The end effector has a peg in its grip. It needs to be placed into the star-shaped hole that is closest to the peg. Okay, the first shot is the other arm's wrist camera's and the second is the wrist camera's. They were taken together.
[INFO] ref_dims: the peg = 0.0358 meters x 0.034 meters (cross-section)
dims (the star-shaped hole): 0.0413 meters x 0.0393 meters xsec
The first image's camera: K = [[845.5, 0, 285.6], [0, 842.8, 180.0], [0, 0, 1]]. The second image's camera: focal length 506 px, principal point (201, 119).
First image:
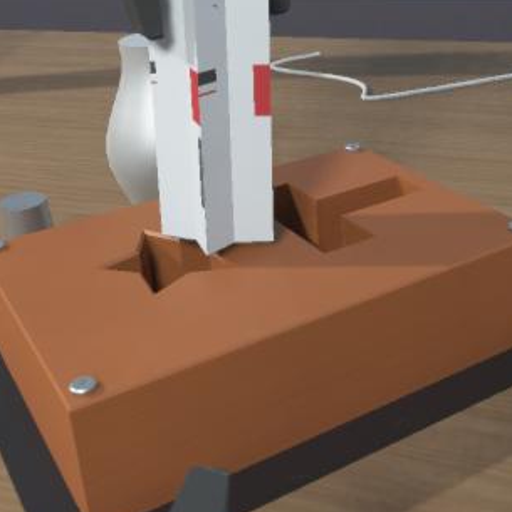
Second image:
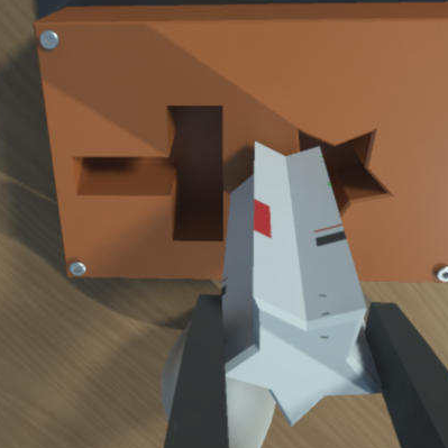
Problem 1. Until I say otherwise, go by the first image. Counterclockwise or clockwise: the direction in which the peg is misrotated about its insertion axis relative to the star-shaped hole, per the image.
clockwise
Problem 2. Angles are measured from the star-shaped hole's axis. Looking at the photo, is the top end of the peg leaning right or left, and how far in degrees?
Right, 3°
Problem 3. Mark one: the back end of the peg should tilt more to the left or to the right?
left
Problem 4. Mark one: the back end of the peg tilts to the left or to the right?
right
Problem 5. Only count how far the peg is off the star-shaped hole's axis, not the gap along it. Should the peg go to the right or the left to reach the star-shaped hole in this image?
The left
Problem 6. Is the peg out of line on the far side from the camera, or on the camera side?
On the far side from the camera, 7 mm.
